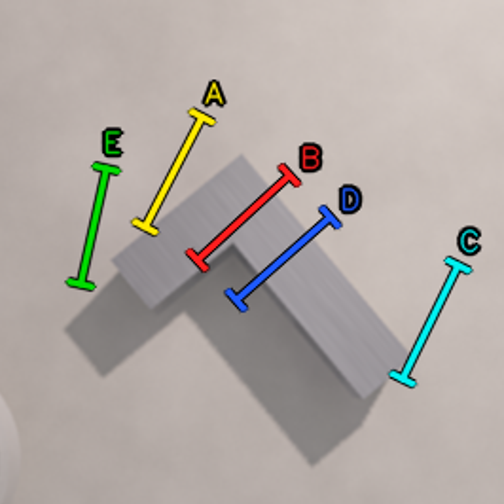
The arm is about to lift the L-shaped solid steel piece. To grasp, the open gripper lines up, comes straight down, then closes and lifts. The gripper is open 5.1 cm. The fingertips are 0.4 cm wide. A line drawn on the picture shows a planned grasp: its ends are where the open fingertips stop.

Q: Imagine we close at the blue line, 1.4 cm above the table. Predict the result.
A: It's held firmly, and lifts cleanly.
